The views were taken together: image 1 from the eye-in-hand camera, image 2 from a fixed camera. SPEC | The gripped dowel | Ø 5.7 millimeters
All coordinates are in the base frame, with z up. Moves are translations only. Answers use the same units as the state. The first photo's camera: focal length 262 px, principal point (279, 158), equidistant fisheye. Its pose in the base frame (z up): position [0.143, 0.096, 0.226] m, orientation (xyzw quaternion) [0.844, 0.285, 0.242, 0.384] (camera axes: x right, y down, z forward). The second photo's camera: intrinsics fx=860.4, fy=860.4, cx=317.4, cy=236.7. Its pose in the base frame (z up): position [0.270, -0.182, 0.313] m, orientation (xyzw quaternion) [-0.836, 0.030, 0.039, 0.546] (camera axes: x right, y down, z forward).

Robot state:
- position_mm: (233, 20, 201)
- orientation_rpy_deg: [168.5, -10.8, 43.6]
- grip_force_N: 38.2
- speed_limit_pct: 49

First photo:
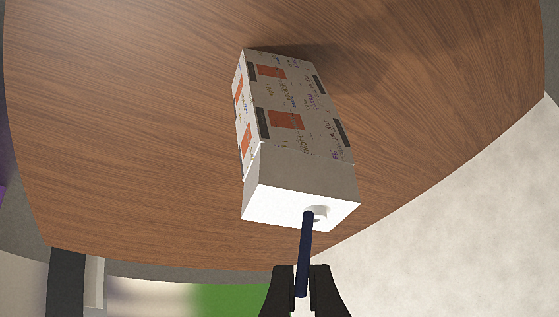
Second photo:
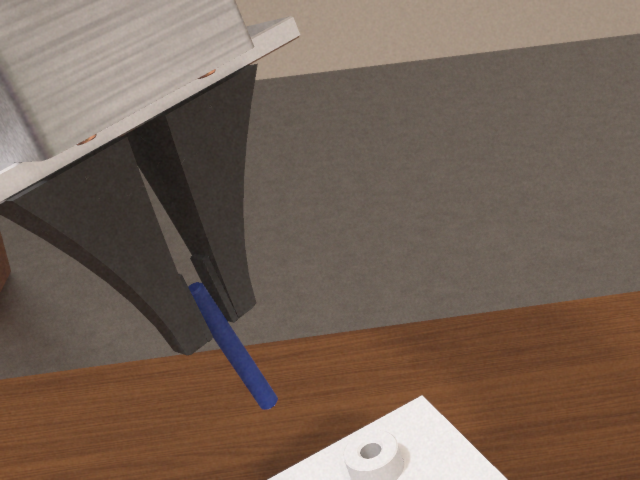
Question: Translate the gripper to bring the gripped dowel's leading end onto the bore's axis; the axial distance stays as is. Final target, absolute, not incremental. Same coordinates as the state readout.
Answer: (258, 3, 204)
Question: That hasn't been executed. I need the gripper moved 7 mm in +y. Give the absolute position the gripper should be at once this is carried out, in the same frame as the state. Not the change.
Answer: (233, 27, 201)
